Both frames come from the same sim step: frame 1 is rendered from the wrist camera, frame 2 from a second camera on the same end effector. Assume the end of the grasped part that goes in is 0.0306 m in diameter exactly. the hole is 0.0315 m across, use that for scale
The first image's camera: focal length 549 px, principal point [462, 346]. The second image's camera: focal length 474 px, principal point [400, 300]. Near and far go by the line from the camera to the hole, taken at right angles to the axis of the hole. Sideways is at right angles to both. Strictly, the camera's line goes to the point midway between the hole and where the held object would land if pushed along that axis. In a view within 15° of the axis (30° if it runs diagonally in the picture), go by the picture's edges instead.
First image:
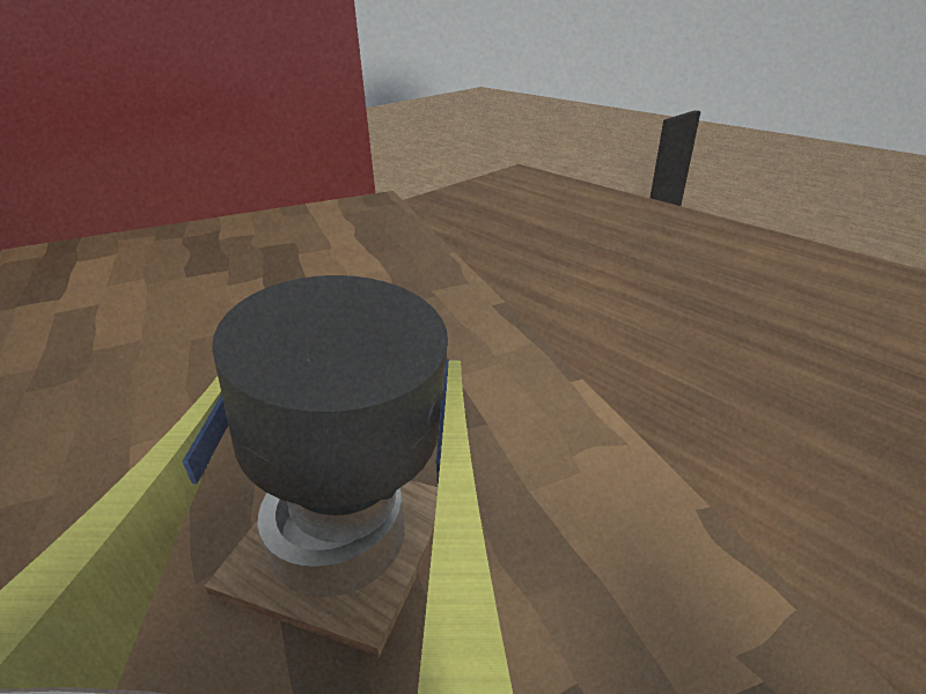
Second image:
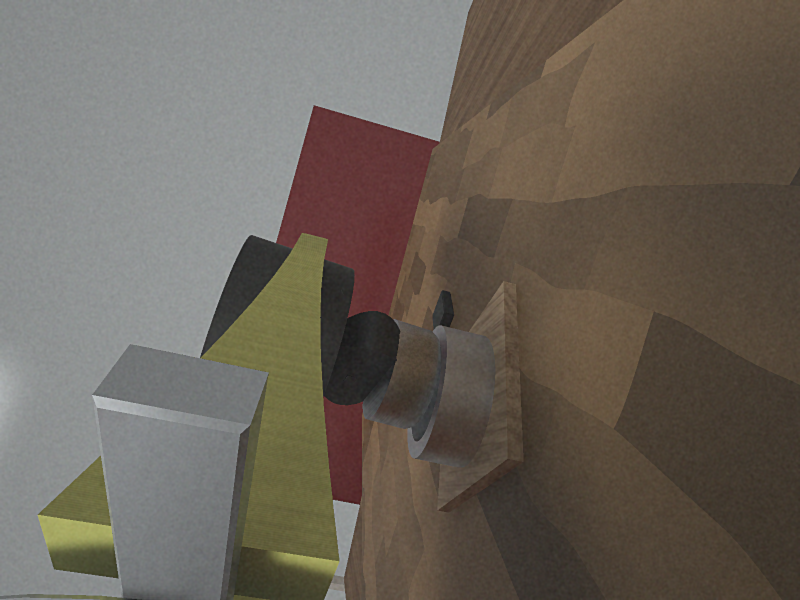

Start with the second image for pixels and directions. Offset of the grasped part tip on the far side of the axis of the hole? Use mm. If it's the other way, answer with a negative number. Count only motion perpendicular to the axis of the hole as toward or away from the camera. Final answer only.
-3.2
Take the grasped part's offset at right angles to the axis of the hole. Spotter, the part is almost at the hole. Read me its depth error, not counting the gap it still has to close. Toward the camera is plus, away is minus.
+3.2 mm
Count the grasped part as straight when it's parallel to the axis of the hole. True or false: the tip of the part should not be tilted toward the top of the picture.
False
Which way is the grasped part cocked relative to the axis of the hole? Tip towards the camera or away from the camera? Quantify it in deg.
6.8 degrees away
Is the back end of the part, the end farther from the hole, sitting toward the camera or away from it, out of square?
Toward the camera
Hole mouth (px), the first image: [330, 503]
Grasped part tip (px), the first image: [342, 498]
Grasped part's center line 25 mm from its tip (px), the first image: [340, 438]
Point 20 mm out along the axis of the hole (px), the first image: [319, 455]
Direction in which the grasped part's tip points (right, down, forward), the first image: [-0.10, 0.79, 0.60]
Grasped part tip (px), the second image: [420, 379]
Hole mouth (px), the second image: [425, 389]
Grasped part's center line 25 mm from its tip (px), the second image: [341, 357]
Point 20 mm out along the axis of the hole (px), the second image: [363, 375]
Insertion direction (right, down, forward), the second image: [0.96, 0.24, 0.12]
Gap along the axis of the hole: 3.0 mm
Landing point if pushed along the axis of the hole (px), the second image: [429, 381]
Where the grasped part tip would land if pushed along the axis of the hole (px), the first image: [344, 505]
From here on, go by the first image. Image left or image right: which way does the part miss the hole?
Image right
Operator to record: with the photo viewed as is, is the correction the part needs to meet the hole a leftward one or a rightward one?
Leftward
